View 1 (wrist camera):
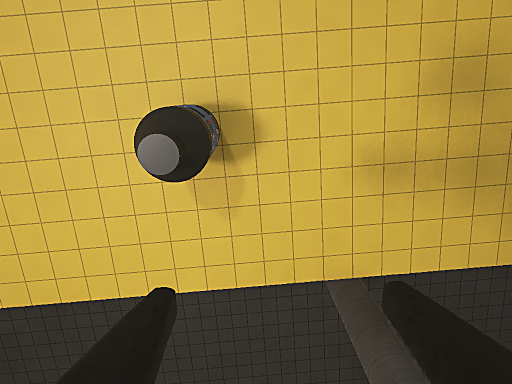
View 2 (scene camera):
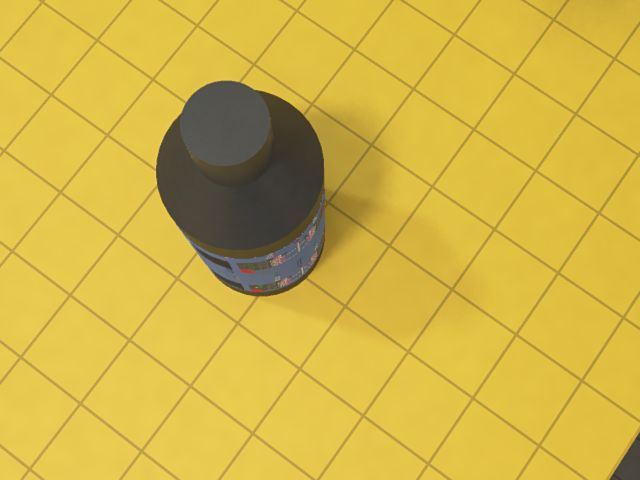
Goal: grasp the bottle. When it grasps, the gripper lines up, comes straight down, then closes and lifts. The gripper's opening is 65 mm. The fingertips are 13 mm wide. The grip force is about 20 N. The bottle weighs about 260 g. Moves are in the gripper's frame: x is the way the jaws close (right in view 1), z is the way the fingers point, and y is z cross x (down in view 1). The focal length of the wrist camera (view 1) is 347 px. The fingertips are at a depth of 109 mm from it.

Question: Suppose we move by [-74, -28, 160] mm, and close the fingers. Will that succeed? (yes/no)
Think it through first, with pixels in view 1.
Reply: Open fingertips: [113, 146] and [203, 145]
Their height above the table: 133 mm
Way in: clear.
The fingers overlap it by 23 mm from their tips.
Width at the pads: 28 mm
Once gripped, the pads press on it head-on.
Weight: about 260 g
Center of mass: [182, 139], 3 mm horizontally from the middle of where it's gripped
The pads can hold that.
Answer: yes

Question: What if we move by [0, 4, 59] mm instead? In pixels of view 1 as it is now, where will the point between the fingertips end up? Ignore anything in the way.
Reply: [268, 238]

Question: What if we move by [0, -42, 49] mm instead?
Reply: [269, 144]

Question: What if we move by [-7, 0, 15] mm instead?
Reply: [257, 276]
